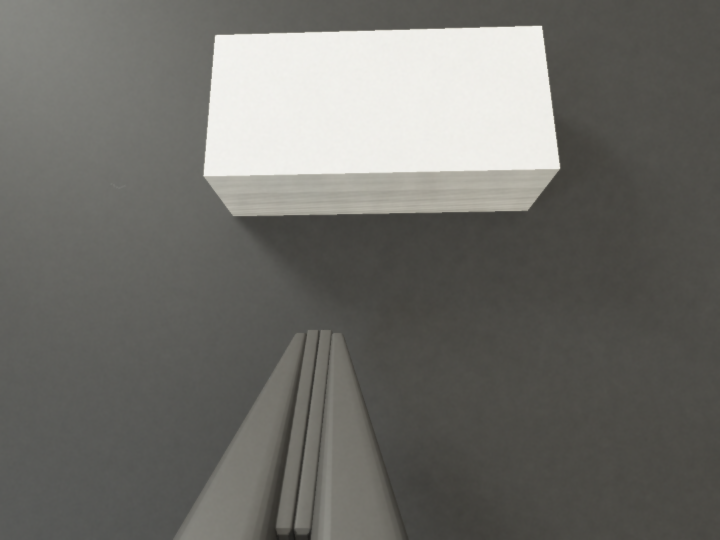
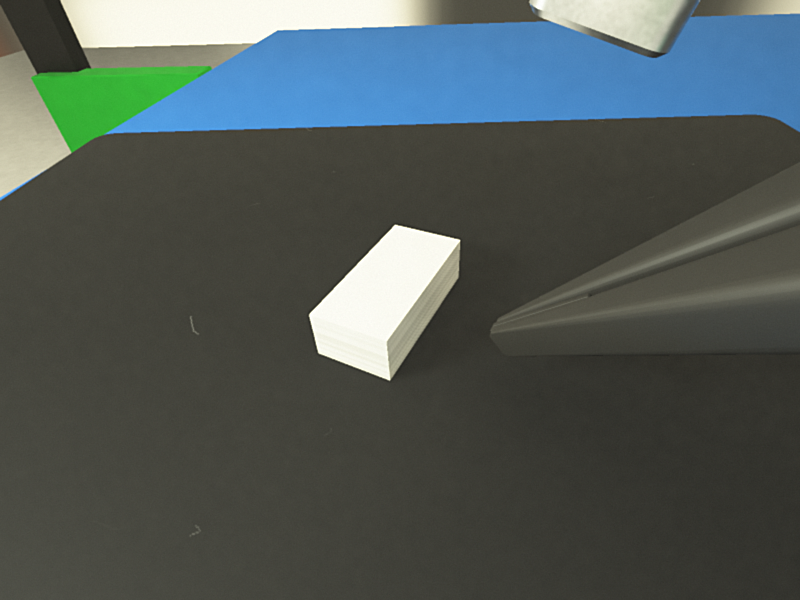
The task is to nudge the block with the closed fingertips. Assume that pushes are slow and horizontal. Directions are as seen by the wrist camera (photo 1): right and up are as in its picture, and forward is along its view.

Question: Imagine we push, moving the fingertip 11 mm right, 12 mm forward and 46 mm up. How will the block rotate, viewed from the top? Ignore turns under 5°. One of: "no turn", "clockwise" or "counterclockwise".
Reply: no turn

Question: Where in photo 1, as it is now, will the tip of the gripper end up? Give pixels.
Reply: (379, 127)

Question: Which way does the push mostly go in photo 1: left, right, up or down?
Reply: up

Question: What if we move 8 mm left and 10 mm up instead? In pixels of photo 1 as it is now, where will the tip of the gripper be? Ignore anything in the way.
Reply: (277, 298)
